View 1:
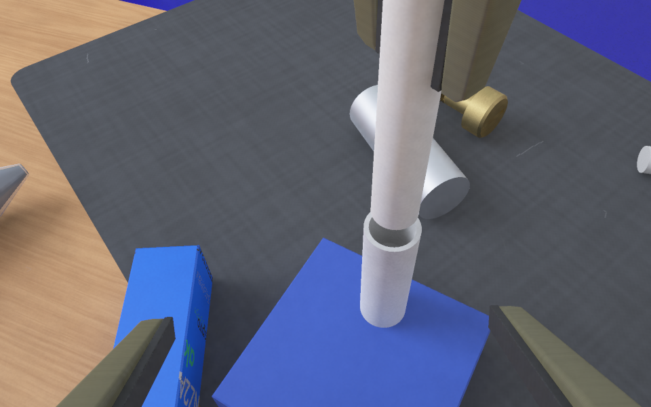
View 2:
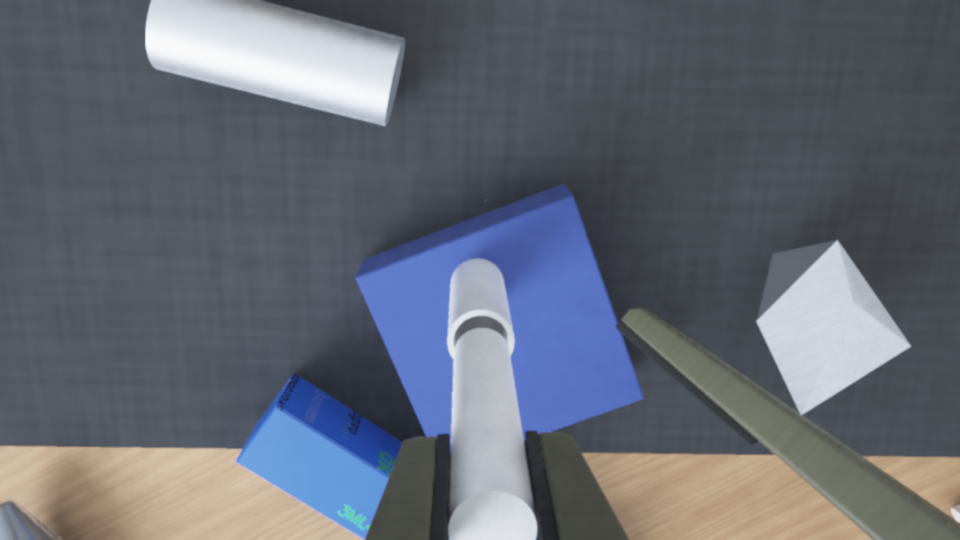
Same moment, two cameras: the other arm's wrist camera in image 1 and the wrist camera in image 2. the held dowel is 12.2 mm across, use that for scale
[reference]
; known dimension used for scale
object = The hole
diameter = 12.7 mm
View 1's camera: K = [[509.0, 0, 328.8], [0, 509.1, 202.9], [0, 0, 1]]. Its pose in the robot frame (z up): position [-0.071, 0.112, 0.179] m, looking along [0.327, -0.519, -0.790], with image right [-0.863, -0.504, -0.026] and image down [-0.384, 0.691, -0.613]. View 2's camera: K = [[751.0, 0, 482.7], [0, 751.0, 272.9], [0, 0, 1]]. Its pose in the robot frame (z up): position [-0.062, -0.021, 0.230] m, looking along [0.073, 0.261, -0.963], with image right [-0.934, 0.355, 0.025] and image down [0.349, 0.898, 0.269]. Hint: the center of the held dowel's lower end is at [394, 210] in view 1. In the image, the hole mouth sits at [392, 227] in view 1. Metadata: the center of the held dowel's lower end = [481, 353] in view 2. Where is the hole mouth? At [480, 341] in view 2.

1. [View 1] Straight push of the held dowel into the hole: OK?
Yes. It's lined up and straight, so slide it straight in.
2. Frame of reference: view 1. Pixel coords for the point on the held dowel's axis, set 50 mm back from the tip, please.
[415, 40]
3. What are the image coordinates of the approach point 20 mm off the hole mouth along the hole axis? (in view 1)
[398, 178]
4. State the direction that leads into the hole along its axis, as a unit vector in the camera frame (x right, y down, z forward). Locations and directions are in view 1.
[0.03, 0.61, 0.79]
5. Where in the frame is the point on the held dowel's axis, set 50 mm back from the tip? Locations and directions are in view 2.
[489, 474]
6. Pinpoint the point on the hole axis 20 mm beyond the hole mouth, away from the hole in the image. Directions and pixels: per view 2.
[483, 376]
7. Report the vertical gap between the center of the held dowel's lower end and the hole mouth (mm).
7.5 mm
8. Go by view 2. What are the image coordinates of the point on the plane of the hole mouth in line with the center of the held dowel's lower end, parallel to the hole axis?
[480, 341]
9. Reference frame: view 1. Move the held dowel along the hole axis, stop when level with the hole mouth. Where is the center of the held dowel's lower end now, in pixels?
[392, 227]
